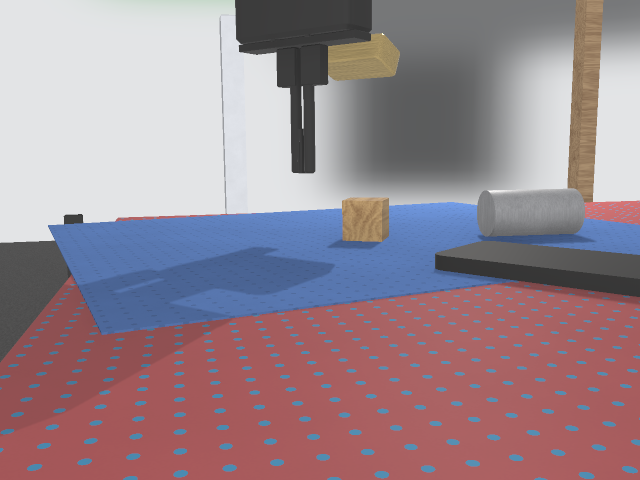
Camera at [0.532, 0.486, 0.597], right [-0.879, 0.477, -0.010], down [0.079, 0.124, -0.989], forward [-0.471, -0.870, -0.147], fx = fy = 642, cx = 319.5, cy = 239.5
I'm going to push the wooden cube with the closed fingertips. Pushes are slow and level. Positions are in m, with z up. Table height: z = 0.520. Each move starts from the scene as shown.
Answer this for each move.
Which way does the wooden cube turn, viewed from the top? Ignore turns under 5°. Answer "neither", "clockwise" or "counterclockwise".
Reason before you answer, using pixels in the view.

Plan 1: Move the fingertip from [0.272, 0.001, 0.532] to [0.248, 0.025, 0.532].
Center of mass: [366, 218]
Path: [317, 220] to [356, 220]
Looking along the push, its line passes 0.015 m left of the center of mass.
Pushing on the left turns it clockwise.
Answer: clockwise

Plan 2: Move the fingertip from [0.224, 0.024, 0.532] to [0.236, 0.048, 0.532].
Center of mass: [366, 218]
Path: [379, 219] to [382, 223]
Looking along the push, its line passes 0.014 m left of the center of mass.
Pushing on the left turns it clockwise.
Answer: clockwise

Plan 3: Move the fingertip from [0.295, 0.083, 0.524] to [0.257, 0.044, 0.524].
Center of mass: [366, 218]
Path: [342, 243] to [358, 233]
Looking along the push, its line passes 0.005 m left of the center of mass.
Pushing on the left turns it clockwise.
Answer: clockwise
